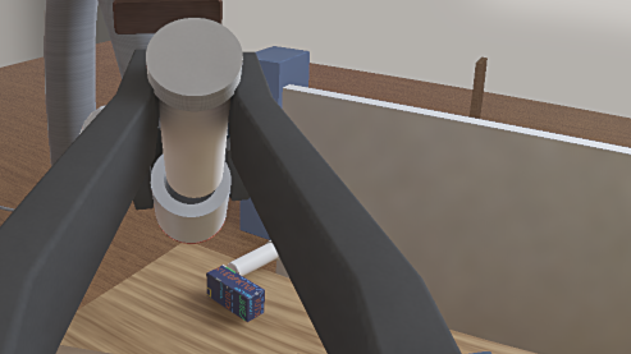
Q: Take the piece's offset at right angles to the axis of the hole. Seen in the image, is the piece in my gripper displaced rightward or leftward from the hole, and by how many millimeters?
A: Rightward, 1.1 mm
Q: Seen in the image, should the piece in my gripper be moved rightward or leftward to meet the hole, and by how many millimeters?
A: Leftward, 1.1 mm
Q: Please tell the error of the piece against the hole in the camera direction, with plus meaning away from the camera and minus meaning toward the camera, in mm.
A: -4.7 mm
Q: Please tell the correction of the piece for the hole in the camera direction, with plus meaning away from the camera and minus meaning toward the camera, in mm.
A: +4.7 mm
